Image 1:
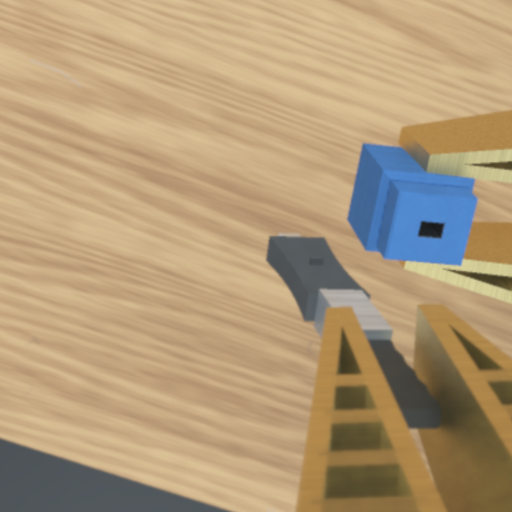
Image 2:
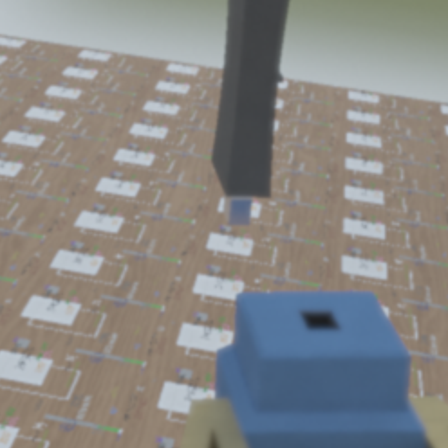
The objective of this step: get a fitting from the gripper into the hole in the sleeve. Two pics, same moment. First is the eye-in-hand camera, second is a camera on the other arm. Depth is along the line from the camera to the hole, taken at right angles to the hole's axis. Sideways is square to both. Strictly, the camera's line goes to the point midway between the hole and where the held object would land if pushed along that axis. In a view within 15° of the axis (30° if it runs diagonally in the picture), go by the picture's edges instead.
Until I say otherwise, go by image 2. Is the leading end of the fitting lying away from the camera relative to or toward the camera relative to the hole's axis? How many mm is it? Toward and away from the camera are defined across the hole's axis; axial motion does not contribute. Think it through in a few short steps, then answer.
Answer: Image 2: tip at (236, 218), hole at (319, 320)
Image 1: tip at (288, 239), hole at (431, 229)
Let g be the gap along the axis, d the offset away from image 2's camera, and s the offset to the right in image 2
s ≈ -8.9 mm
In image 2 it looks 10.4 mm out along the axis: 0.92 g + 0.39 d + 0.01 s = 10.4
In image 1 it looks -13.8 mm out along the axis: 0.49 g - 0.73 d - 0.48 s = -13.8
Solving: g = 0.7 mm, d = 25.2 mm
So: 25.2 mm away
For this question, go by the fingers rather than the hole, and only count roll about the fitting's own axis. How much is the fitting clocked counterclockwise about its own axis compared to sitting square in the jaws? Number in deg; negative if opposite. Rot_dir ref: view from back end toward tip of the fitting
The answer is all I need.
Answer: -7
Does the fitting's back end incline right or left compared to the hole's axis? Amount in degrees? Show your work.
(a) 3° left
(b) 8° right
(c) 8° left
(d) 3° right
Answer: Tip at (236, 218)
20 mm back along its center line: (252, 46)
If it were straight, that would be at (243, 42)
The difference has a component of 10.1 px right
At about 9.56 px/mm, that's 10.1 / 9.56 = 1.1 mm
Its back end leans asin(1.1 / 20) = 3° that way, so its tip points left
So: d
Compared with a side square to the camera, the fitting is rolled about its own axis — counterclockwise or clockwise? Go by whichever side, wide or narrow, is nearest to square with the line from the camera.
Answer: Counterclockwise
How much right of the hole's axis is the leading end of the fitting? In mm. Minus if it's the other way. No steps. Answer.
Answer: -8.9
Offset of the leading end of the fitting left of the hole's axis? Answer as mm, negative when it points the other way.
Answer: 8.9
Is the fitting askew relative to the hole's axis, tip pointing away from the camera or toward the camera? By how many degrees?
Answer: 4° away
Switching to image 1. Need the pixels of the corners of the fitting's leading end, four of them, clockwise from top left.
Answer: (278, 232), (298, 233), (297, 245), (277, 244)
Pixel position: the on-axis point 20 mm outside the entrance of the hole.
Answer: (467, 276)
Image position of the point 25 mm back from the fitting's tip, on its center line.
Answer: (329, 296)
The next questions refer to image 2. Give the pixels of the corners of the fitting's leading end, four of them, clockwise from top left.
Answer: (222, 211), (243, 212), (249, 226), (228, 225)
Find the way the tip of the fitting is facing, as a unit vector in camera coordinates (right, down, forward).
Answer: [-0.03, 0.92, 0.38]
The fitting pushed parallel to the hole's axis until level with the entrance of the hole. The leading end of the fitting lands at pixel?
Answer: (235, 225)
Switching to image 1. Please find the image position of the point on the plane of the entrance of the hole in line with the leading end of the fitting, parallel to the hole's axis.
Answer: (287, 237)
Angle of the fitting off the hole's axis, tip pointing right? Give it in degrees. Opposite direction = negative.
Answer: -5
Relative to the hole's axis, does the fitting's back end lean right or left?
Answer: Right
